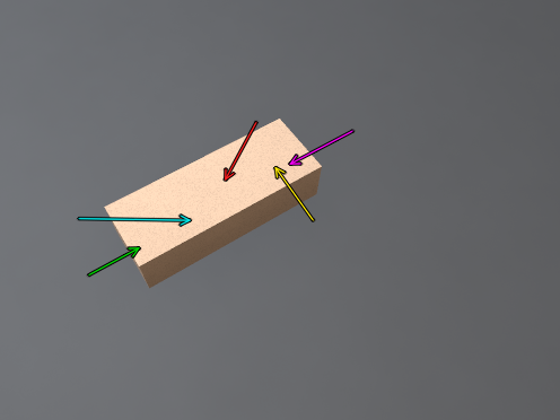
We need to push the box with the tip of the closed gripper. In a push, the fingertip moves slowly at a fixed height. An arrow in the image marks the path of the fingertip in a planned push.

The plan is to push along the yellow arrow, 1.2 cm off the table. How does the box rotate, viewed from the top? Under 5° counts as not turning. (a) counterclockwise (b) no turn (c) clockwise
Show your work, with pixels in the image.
The push goes from (313, 220) to (275, 167).
In the image, it goes mostly up.
The center of mass is at (217, 200).
The push's line passes right of the center of mass.
Pushing up, right of the center of mass, turns it counterclockwise.
Answer: a
